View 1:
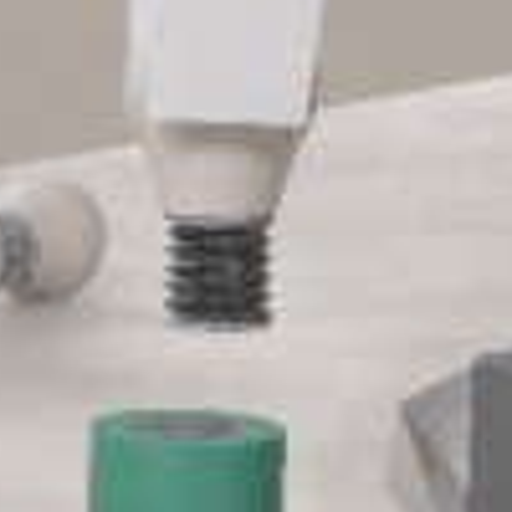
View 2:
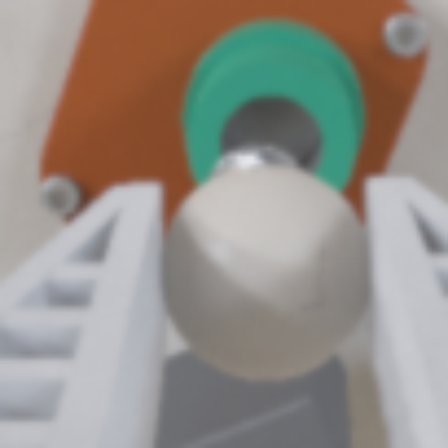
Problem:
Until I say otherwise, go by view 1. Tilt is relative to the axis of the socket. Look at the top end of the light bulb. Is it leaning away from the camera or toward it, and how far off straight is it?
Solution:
Away from the camera, 4 degrees
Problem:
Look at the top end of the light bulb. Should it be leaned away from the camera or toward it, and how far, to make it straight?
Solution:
Toward the camera, 4 degrees
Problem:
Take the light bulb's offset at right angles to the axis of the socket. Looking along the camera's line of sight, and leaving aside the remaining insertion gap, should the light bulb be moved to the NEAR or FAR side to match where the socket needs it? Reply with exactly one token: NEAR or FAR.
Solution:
FAR
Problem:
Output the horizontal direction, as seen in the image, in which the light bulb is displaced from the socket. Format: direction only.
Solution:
right
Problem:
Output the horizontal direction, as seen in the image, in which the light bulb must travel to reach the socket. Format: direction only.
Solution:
left
